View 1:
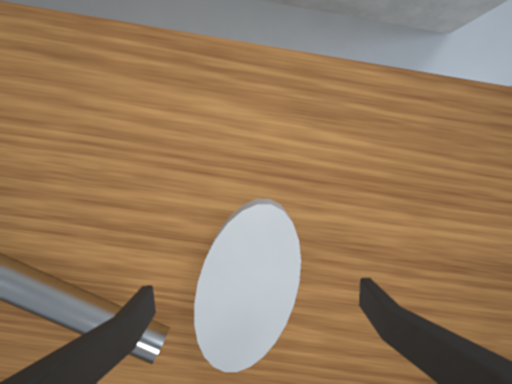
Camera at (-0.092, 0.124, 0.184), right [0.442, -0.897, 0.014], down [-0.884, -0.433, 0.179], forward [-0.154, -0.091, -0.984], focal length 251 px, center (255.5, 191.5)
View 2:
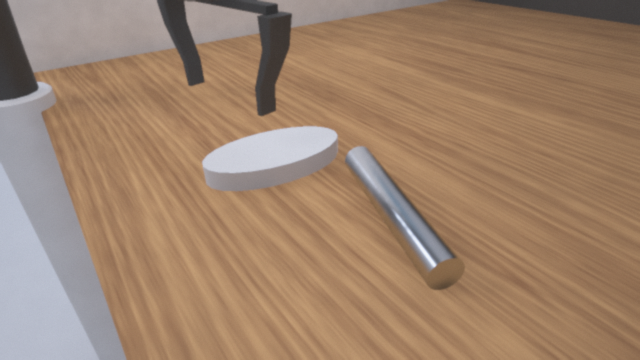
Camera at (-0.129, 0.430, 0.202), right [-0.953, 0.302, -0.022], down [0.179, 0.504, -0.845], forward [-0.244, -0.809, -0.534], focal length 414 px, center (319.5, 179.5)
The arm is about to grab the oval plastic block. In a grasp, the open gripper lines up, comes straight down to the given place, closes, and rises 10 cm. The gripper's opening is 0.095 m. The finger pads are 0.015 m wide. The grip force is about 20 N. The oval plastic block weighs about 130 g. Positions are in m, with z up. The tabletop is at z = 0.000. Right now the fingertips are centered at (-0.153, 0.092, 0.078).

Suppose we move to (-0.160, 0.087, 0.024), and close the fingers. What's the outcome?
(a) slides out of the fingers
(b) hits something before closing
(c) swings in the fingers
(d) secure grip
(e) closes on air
e

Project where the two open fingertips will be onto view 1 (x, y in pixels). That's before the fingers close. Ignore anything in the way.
(187, 264) and (326, 259)

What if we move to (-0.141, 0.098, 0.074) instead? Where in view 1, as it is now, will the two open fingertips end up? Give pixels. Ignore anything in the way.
(156, 269) and (358, 262)

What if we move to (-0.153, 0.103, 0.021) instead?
(172, 243) and (311, 238)

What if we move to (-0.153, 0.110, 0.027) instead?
(158, 242) and (303, 237)

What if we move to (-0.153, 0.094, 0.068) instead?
(159, 286) and (348, 280)

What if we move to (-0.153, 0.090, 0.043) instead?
(180, 265) and (337, 260)

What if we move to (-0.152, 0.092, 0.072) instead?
(159, 291) and (354, 285)

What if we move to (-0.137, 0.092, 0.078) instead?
(167, 272) and (375, 265)
